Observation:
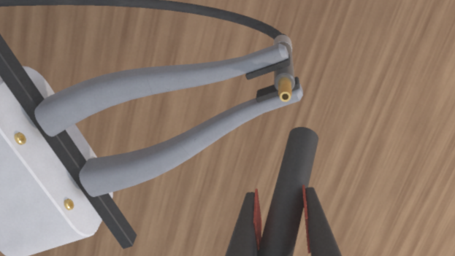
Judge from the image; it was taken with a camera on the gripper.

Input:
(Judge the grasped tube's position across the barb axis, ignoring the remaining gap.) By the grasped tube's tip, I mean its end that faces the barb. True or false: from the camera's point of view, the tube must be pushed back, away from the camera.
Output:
True
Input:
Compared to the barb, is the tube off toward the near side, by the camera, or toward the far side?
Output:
Toward the near side, 3 mm.
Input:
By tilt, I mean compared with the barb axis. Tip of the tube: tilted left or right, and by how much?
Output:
Right by 15°
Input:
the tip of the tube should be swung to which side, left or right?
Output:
left
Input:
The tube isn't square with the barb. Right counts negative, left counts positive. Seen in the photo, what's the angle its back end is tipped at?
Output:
15°
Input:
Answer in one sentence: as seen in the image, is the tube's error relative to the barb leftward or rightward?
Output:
Its error is rightward.
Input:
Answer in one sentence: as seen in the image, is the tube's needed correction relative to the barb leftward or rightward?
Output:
Its needed correction is leftward.
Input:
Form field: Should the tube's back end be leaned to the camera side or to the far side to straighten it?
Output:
The back end should be leaned 22° to the camera side.
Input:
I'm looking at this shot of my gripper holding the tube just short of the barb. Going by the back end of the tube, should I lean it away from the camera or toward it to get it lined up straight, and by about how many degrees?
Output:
Toward the camera, 22°
